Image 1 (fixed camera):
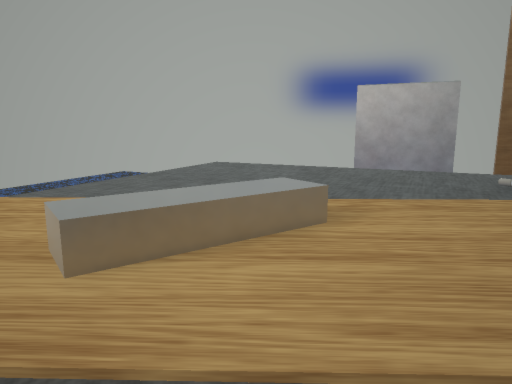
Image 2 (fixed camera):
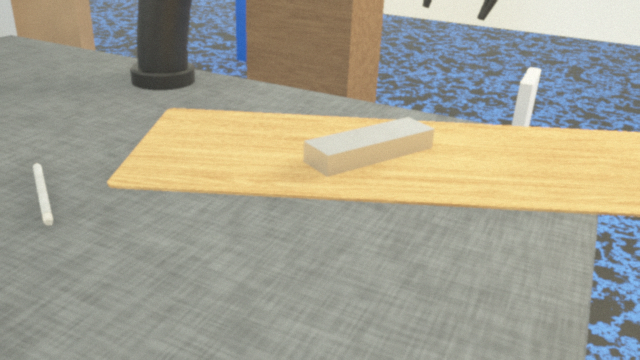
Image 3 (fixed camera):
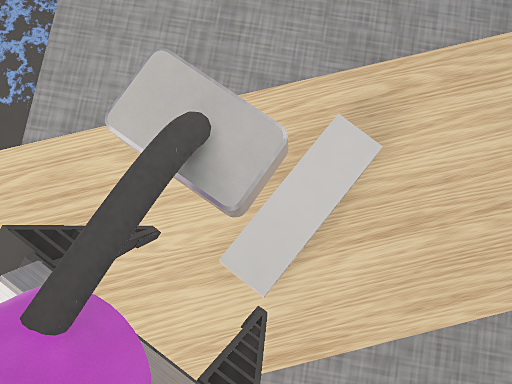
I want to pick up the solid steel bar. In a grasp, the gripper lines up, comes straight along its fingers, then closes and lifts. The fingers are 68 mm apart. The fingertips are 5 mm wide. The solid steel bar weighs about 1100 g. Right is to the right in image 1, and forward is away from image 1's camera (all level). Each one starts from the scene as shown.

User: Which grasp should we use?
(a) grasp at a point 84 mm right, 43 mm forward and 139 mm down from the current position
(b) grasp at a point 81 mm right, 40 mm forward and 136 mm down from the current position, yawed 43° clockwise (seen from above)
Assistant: (a)

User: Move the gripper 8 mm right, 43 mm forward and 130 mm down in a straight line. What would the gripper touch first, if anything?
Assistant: The solid steel bar

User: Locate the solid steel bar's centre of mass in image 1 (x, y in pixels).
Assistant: [204, 213]

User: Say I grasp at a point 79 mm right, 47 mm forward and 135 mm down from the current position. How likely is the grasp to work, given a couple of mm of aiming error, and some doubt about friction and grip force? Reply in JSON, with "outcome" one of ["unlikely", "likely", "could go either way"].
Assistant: {"outcome": "likely"}

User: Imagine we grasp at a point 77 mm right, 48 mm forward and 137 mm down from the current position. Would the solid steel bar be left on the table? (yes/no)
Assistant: no

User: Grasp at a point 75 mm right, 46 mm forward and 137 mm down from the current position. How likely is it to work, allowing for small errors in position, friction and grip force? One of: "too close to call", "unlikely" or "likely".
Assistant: likely

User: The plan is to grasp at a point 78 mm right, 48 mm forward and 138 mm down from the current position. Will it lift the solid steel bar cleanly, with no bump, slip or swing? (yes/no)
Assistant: yes

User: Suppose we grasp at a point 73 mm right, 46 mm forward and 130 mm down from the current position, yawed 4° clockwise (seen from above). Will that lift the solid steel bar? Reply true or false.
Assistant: true

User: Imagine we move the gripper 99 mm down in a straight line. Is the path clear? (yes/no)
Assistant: yes

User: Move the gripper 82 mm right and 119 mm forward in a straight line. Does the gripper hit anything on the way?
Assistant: No
